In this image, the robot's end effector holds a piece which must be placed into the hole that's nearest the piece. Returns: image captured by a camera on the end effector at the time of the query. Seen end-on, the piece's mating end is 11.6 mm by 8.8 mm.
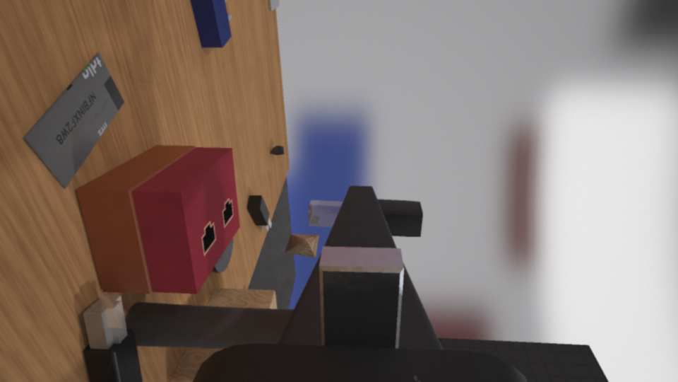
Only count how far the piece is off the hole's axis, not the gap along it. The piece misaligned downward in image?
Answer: No

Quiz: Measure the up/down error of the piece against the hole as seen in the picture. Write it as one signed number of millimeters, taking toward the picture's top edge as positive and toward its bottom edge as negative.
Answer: +1.1 mm

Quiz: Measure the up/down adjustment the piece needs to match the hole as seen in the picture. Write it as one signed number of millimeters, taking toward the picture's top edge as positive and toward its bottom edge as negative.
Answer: -1.1 mm
